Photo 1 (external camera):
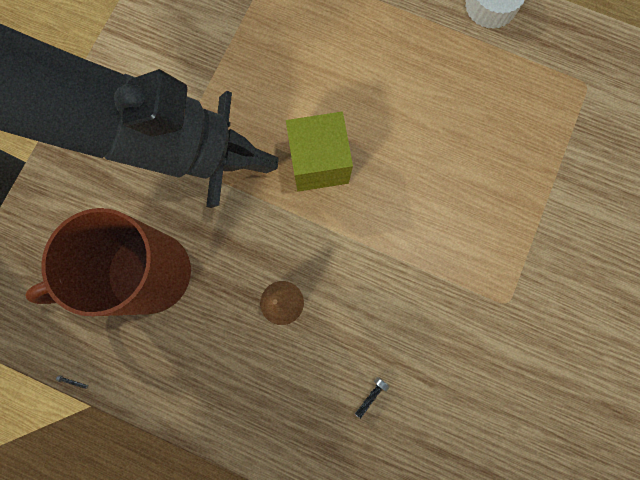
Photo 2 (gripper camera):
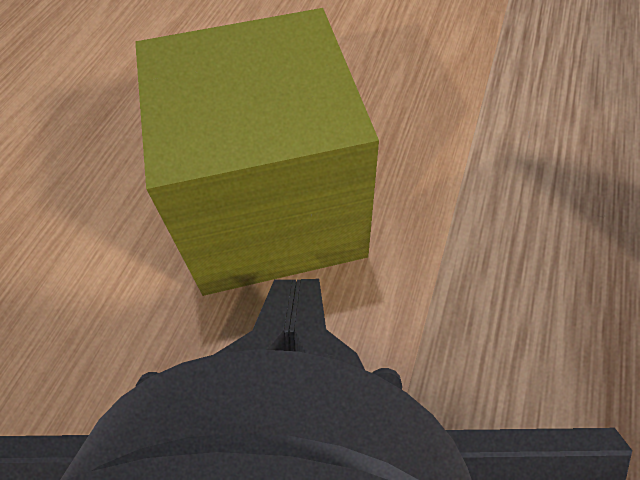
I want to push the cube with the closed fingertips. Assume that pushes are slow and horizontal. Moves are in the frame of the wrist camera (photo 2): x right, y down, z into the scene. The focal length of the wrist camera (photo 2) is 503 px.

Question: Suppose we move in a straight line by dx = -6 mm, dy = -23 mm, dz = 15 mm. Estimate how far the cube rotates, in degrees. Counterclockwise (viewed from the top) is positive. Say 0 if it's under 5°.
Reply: 0
